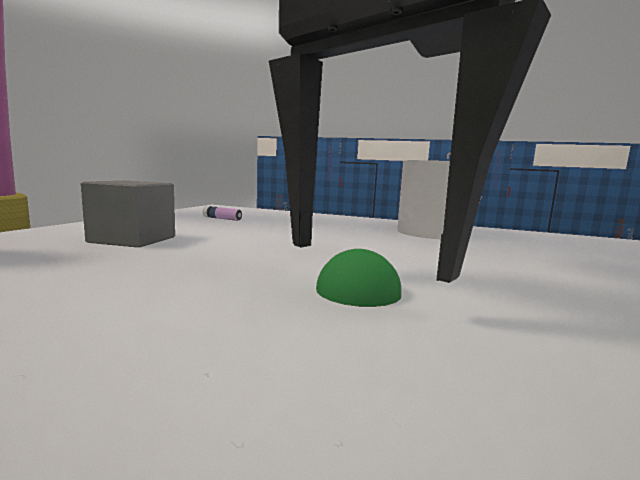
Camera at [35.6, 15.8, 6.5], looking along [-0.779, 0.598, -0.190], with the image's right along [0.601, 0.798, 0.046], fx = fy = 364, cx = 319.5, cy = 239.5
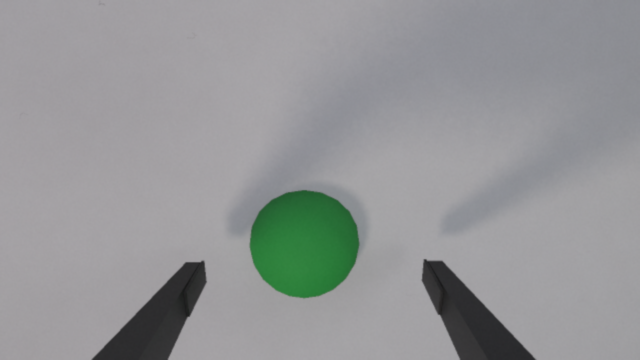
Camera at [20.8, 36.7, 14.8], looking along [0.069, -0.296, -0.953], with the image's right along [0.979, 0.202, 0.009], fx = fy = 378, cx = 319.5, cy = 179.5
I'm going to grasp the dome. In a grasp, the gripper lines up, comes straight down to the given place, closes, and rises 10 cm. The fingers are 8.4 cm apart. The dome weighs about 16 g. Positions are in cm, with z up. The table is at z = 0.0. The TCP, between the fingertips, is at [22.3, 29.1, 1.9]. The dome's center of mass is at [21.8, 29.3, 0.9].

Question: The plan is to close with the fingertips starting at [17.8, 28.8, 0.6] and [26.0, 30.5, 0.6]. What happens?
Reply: It's held firmly, and lifts cleanly.
